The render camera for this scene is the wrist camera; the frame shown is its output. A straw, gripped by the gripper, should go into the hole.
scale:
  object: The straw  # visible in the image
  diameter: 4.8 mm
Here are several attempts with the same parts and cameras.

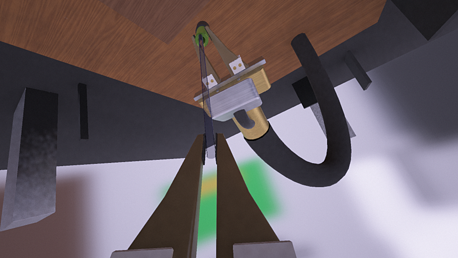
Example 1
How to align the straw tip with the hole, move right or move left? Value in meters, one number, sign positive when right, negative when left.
0.002
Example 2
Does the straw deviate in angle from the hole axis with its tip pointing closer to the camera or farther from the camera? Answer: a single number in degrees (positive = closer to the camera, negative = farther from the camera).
3
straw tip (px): (200, 36)
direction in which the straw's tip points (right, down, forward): [-0.14, -0.75, 0.65]

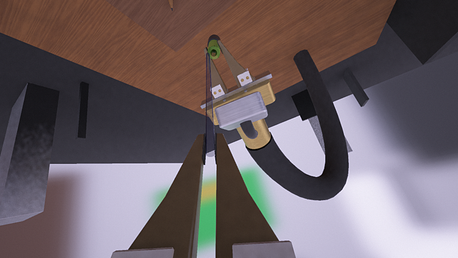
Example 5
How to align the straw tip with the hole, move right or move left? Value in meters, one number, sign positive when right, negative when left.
0.007
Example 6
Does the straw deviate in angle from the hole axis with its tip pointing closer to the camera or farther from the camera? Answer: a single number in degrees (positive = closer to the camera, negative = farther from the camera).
-2
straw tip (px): (207, 54)
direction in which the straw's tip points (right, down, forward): [-0.10, -0.65, 0.75]

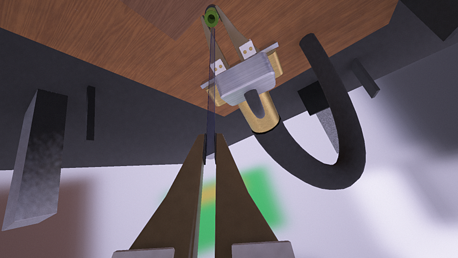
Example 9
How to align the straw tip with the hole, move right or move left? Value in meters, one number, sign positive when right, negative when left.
-0.002
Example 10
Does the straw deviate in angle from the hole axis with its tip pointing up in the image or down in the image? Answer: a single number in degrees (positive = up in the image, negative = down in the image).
9
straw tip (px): (213, 29)
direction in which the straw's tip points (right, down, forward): [-0.05, -0.78, 0.62]

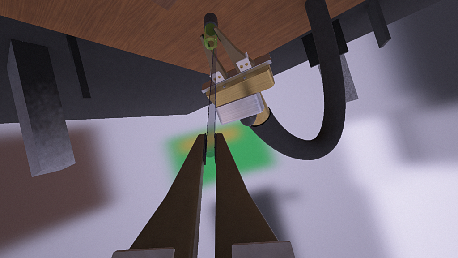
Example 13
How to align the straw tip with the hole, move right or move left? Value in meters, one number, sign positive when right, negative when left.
-0.005
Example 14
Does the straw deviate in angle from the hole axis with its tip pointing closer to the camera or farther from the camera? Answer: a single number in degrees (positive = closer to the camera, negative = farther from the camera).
-18
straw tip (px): (214, 50)
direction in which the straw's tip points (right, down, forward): [-0.04, -0.68, 0.73]

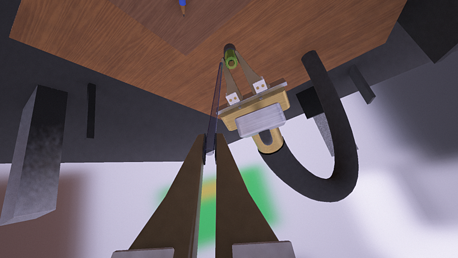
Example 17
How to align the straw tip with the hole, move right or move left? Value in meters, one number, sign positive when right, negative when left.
0.013
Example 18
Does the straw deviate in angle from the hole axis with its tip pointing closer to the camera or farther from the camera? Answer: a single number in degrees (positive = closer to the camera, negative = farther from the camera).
-7
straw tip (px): (221, 63)
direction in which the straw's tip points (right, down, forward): [0.01, -0.59, 0.80]

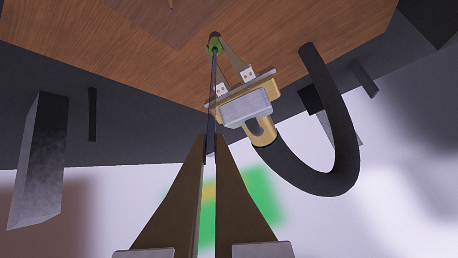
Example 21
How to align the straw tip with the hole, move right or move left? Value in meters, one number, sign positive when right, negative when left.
0.000
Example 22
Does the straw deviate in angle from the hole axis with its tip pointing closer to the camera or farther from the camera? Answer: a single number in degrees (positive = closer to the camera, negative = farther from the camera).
0
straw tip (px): (214, 50)
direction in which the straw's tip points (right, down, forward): [-0.04, -0.68, 0.73]

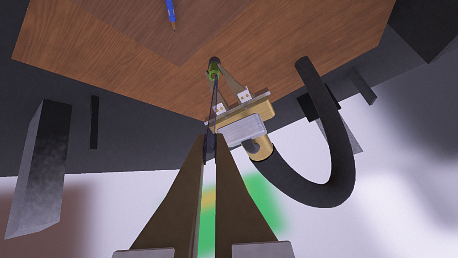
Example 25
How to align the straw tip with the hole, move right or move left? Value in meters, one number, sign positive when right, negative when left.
-0.004
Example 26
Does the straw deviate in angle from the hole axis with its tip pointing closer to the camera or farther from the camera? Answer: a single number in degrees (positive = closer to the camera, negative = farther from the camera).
-11
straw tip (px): (216, 76)
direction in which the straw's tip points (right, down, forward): [-0.04, -0.50, 0.86]

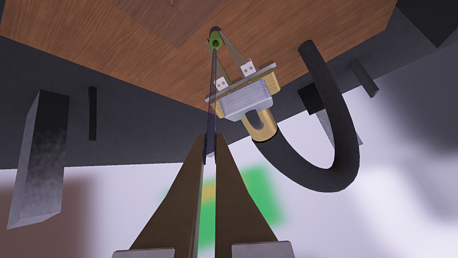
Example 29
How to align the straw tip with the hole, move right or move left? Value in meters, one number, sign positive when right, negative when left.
0.001
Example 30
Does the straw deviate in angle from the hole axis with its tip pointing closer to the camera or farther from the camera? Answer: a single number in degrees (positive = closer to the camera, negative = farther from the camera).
0
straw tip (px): (214, 50)
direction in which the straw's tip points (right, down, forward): [-0.04, -0.68, 0.73]
